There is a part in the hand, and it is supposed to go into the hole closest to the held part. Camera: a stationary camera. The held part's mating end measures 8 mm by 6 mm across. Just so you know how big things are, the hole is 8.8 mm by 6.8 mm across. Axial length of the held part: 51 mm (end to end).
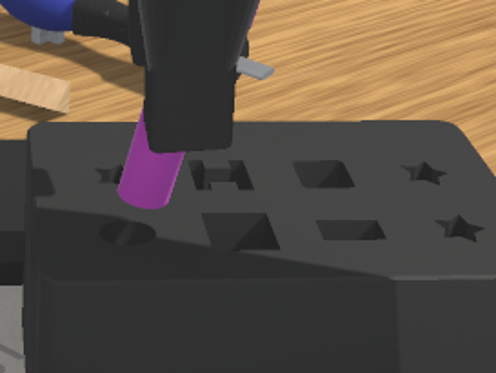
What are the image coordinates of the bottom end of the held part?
(143, 195)

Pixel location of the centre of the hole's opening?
(127, 232)

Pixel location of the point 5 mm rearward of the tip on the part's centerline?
(151, 170)

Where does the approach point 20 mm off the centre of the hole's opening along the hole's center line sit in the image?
(134, 116)

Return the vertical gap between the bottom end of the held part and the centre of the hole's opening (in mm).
7 mm

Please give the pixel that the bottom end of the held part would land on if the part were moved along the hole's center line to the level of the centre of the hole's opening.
(140, 232)

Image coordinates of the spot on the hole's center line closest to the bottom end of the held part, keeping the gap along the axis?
(129, 195)

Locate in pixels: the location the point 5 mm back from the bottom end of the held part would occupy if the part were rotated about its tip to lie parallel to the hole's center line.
(145, 166)

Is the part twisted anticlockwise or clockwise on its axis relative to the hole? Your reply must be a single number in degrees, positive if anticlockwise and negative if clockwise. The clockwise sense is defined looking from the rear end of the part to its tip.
-1.5

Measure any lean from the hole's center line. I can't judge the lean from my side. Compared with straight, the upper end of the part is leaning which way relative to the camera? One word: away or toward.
toward

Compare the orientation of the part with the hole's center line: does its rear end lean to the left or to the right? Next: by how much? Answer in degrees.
right, 10.6°

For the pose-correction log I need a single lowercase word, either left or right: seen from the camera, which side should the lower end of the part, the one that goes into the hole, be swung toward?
right

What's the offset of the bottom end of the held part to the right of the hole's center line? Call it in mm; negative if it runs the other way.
2
